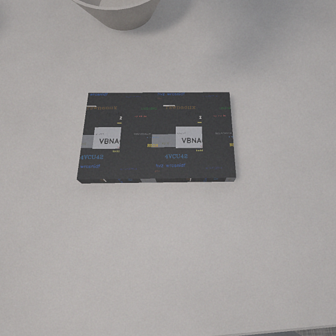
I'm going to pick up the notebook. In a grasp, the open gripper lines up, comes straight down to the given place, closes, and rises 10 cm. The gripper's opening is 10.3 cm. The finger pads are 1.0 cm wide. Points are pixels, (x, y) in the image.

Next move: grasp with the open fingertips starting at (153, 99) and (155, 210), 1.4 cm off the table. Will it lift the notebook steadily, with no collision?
No
